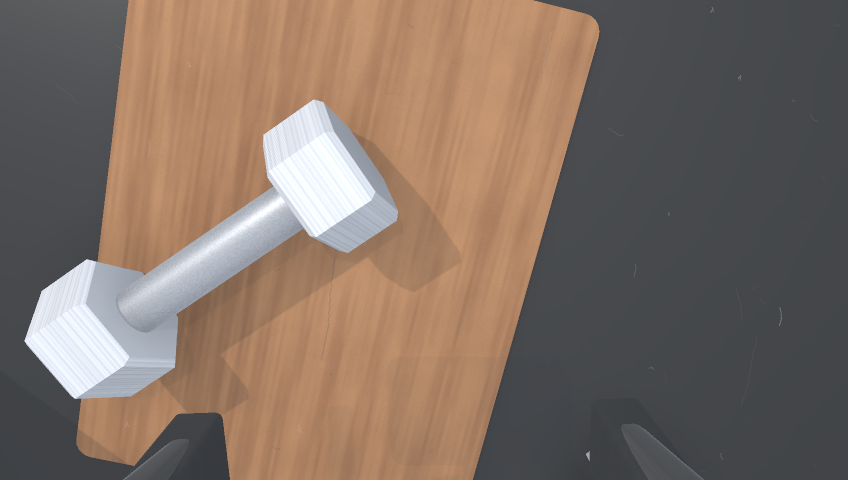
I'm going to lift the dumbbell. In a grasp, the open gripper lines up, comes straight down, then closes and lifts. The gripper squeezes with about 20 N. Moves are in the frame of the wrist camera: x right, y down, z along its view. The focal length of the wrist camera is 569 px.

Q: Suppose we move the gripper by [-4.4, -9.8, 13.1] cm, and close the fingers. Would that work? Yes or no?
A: No

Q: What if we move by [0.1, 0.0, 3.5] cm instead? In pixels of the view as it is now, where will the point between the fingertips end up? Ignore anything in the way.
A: [417, 397]

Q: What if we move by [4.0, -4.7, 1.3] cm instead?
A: [578, 224]
